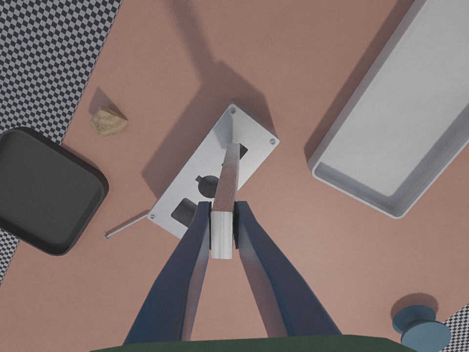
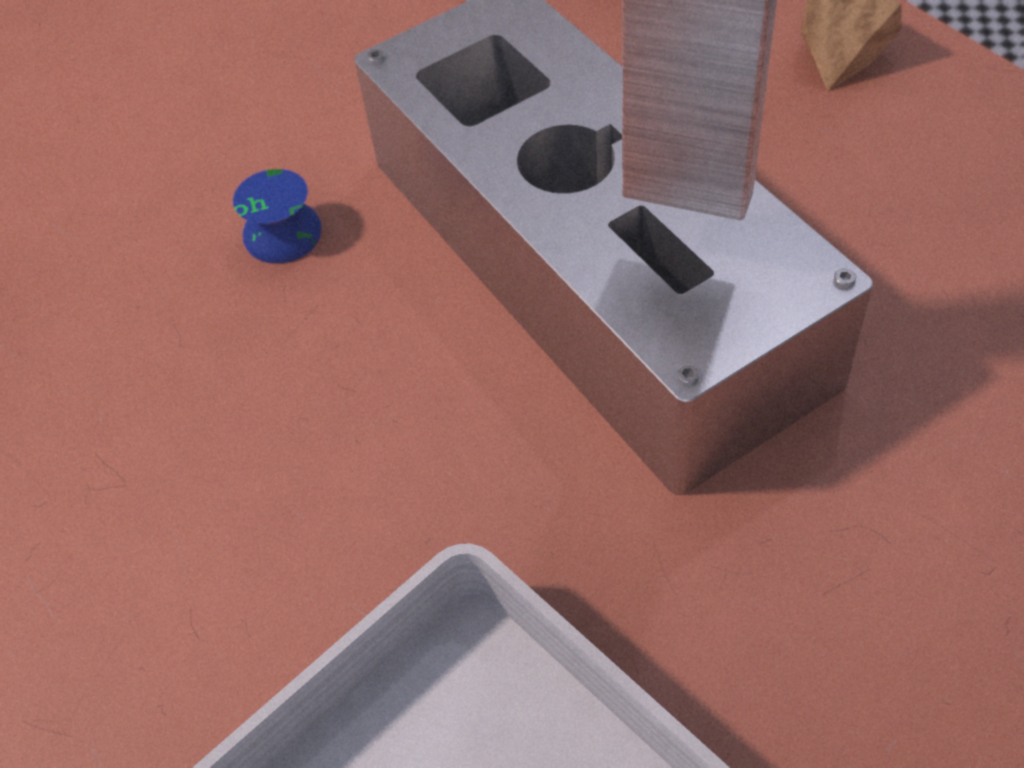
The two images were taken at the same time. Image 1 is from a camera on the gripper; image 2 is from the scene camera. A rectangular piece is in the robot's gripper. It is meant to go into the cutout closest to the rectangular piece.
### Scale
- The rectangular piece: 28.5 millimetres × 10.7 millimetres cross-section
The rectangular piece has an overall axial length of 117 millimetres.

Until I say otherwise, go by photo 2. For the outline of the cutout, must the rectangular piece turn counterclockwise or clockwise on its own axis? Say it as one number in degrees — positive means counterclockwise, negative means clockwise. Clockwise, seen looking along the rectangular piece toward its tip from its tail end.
-36.4

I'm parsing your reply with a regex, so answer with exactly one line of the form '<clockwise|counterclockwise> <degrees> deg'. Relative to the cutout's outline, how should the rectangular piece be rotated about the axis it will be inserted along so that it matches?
clockwise 36.4 deg
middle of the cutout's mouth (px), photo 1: (234, 157)
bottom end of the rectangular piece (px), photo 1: (233, 158)
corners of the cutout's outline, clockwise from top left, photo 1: (239, 142), (248, 149), (230, 172), (220, 165)
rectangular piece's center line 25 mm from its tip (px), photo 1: (231, 169)
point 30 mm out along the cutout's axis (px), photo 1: (233, 169)
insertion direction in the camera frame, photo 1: [0.03, -0.39, 0.92]
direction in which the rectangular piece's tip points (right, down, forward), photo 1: [0.05, -0.39, 0.92]
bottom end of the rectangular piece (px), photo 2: (687, 192)
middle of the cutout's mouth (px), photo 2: (660, 248)
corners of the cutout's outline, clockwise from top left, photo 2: (605, 224), (641, 203), (716, 273), (679, 296)
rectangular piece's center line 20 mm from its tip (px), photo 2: (691, 125)
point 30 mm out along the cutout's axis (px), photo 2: (663, 157)
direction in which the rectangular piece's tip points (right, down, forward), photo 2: [0.07, 0.60, 0.80]
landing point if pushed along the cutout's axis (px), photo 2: (683, 251)
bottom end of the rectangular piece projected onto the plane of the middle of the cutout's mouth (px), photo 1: (234, 151)

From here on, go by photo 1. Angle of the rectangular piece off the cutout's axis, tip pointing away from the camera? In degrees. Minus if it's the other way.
-0.3

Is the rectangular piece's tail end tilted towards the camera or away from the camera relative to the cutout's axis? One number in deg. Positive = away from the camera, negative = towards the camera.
0.3
